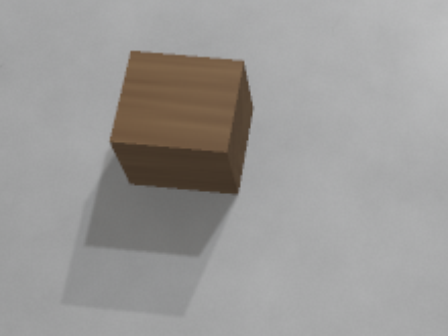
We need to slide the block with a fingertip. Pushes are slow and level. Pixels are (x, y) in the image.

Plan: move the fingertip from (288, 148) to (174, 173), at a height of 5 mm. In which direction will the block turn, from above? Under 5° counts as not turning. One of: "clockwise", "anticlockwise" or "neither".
clockwise

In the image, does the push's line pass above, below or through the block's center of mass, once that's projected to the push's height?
Below it

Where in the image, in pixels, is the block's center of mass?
(185, 123)
